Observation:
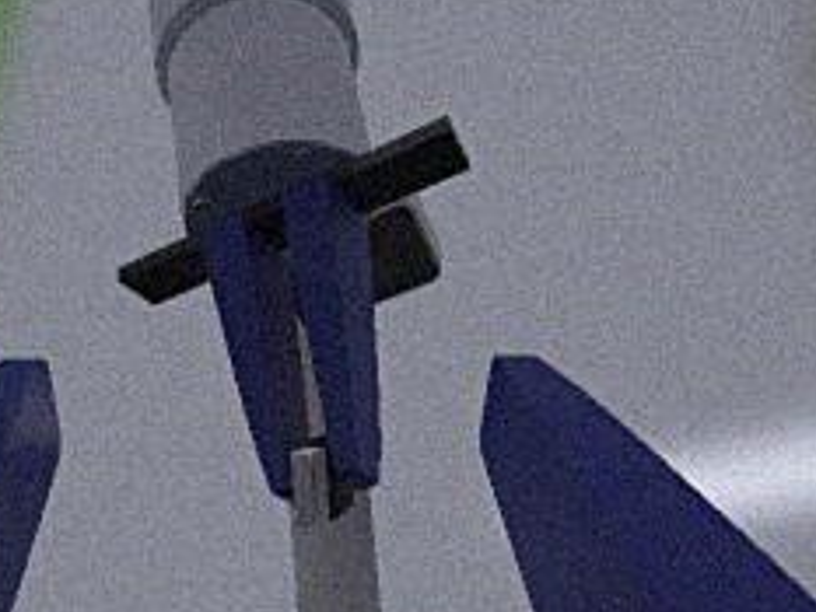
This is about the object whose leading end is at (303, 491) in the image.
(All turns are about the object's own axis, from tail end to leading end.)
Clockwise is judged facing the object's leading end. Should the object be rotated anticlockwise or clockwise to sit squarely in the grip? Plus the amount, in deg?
anticlockwise, 16°
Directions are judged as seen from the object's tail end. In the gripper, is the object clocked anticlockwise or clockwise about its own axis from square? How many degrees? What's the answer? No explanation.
anticlockwise, 16°
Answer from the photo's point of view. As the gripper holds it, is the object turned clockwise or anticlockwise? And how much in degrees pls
clockwise, 16°
